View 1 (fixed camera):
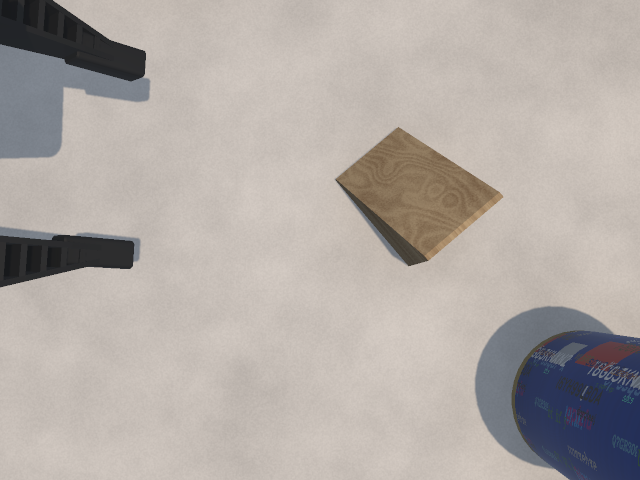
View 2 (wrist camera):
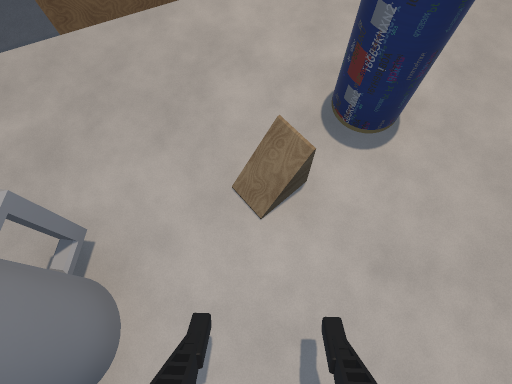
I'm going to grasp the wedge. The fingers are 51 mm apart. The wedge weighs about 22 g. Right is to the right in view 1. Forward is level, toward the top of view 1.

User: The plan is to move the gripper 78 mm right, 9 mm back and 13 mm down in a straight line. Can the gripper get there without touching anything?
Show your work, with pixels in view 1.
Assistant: Path of the gripper's tip: [132, 159] to [379, 195]
Height above the table: 51 mm to 38 mm
Nothing is in the way.
Answer: Yes
